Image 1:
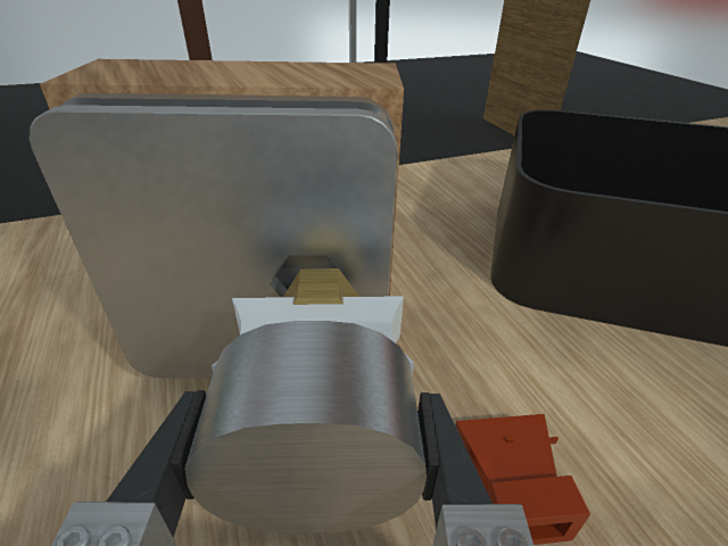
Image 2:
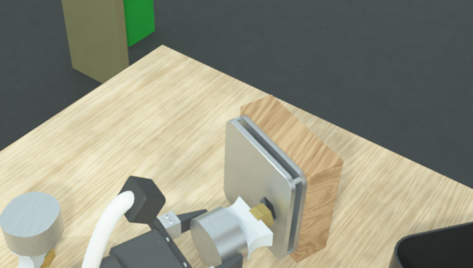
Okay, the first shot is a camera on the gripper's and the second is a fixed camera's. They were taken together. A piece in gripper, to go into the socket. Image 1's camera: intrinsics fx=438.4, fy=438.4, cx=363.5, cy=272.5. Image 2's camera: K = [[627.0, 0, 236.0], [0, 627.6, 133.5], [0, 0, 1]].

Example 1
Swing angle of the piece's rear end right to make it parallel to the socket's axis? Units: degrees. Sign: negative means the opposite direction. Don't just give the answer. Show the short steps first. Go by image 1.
Tip at [321, 292]
50 mm back along its center line: [314, 405]
If it were straight, that would be at [310, 403]
The difference has a component of 4.5 px right
At about 3.5 px/mm, that's 4.5 / 3.5 = 1.3 mm
Its rear end leans asin(1.3 / 50) = 1° that way, so its tip points left
So: -1
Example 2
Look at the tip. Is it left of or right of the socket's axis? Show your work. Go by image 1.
Tip at [321, 292], socket at [308, 283]
Gap along the axis ≈ 5.5 mm
Pushed straight in, it lands at [322, 283]
Its miss has a component of 13.4 px right
Scale that way ≈ 2.59 px/mm
Offset = 13.4 / 2.59 = 5.2 mm
So: right
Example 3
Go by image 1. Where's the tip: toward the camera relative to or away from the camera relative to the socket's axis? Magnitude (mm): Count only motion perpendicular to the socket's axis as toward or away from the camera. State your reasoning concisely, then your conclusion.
Image 1: tip at [321, 292], socket at [308, 283]
Image 2: tip at [266, 214], socket at [267, 209]
Let g be the gap along the axis, d the offset away from image 1's camera, and s the offset to the right in image 1
s ≈ 5.2 mm
In image 1 it looks 2.6 mm out along the axis: 0.62 g + 0.78 d - 0.02 s = 2.6
In image 2 it looks 3.7 mm out along the axis: 0.9 g + 0.38 d - 0.19 s = 3.7
Solving: g = 5.6 mm, d = -1.0 mm
So: toward, 1.0 mm
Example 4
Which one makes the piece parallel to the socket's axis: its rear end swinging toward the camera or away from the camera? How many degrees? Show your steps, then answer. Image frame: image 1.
Tip at [321, 292]
50 mm back along its center line: [314, 405]
If it were straight, that would be at [310, 403]
The difference has a component of 2.4 px away from the camera
At about 2.17 px/mm, that's 2.4 / 2.17 = 1.1 mm
Its rear end leans asin(1.1 / 50) = 1° that way, so its tip points toward the camera
So: toward, 1 degree
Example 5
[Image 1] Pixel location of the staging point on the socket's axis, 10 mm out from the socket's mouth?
[306, 300]
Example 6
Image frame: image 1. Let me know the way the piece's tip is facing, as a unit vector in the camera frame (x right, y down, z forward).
[-0.03, -0.62, 0.79]
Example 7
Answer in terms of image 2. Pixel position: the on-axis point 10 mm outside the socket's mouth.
[259, 213]
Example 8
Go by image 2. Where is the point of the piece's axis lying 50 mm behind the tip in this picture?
[225, 236]
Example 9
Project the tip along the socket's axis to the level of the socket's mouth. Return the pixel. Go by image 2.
[270, 212]
